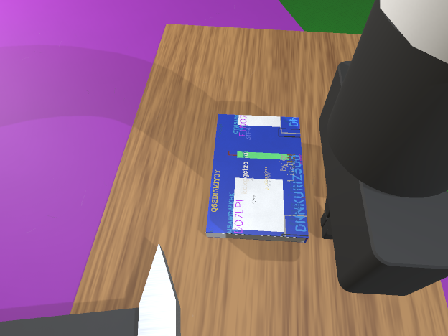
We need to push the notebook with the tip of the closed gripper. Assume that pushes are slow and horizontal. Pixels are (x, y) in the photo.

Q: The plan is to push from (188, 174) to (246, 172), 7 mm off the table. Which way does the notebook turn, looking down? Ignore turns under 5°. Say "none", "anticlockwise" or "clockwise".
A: none

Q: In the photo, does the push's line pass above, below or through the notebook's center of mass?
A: Through it
